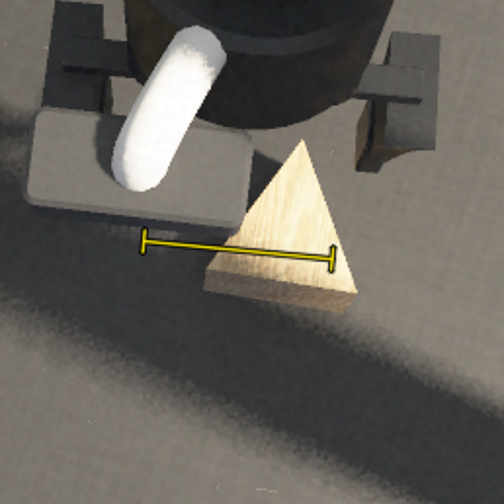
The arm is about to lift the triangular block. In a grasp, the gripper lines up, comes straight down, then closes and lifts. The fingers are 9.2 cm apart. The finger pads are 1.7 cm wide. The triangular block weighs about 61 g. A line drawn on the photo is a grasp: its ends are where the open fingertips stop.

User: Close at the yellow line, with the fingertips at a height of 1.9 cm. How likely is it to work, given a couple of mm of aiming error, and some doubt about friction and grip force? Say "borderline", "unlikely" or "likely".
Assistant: unlikely
